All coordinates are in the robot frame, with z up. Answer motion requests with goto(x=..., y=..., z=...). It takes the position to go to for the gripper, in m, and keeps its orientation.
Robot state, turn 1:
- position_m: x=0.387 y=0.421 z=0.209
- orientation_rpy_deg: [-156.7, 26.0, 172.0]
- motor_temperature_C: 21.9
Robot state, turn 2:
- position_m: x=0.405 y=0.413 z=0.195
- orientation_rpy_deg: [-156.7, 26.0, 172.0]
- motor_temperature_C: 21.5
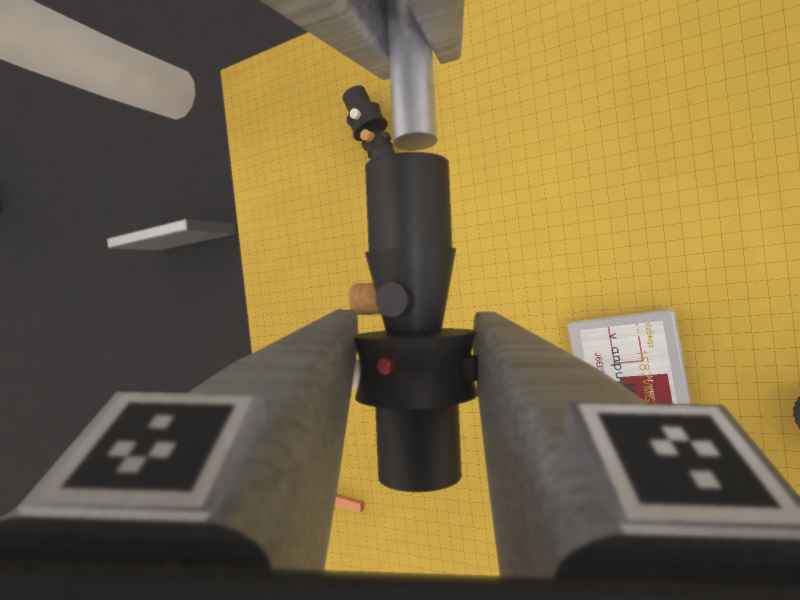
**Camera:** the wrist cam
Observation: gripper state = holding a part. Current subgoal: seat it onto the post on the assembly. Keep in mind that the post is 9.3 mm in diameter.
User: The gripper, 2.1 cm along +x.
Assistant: goto(x=0.426, y=0.413, z=0.195)
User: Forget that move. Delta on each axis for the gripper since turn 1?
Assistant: x=0.018 y=-0.008 z=-0.014
